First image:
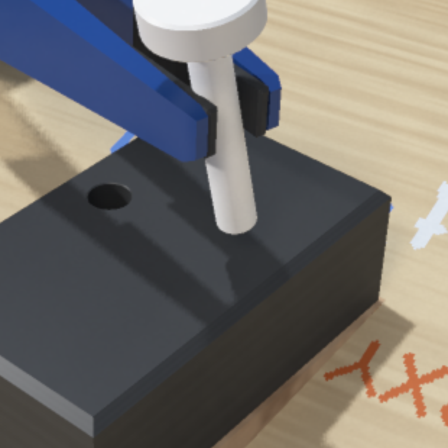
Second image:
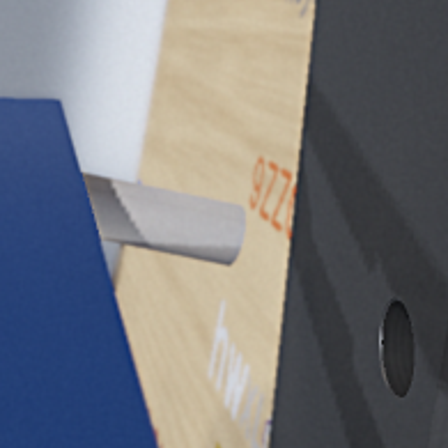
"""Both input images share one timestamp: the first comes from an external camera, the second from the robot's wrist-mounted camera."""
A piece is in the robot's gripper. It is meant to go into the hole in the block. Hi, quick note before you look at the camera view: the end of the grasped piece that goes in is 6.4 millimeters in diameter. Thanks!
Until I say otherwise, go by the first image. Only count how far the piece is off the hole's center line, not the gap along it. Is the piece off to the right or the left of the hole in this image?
The right
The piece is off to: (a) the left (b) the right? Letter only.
b
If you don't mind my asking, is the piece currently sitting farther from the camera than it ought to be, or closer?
closer
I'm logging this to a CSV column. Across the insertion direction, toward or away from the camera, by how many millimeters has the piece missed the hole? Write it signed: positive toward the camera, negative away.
16.0
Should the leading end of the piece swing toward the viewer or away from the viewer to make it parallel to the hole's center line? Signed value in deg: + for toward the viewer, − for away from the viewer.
8
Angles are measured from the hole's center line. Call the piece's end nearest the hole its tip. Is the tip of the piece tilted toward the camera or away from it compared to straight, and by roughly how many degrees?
Away from the camera, 8°
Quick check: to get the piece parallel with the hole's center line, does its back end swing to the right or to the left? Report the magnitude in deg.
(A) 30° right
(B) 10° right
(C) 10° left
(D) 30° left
B
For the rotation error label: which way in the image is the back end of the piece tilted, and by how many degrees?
Left, 10°
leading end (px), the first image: (236, 219)
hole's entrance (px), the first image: (109, 195)
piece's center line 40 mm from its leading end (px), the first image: (202, 16)
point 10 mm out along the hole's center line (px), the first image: (109, 147)
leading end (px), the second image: (234, 235)
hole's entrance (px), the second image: (395, 348)
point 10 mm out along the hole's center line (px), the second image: (270, 346)
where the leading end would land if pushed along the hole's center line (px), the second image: (309, 236)
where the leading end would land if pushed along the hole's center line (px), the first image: (234, 257)
